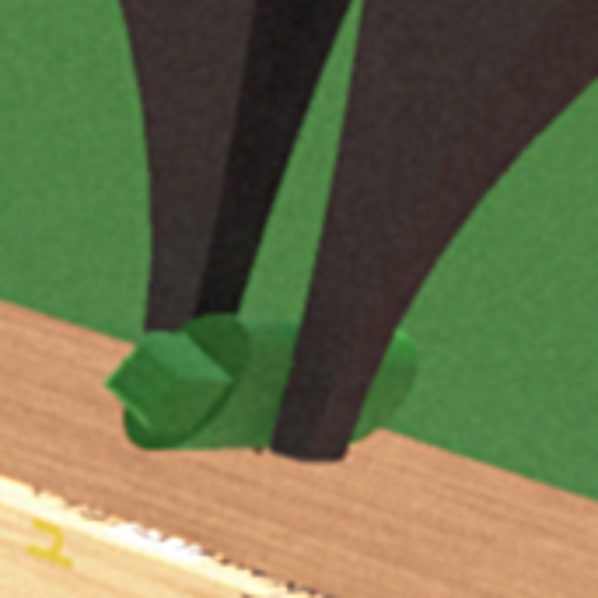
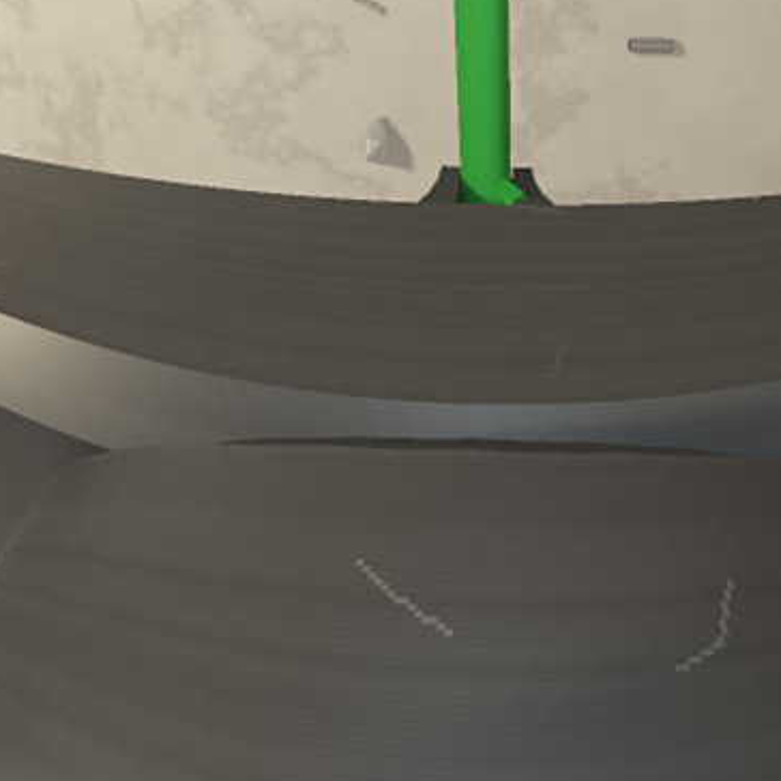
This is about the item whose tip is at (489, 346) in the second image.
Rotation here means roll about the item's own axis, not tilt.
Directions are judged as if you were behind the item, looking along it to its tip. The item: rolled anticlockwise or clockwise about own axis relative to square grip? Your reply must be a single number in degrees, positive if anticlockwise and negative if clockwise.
27
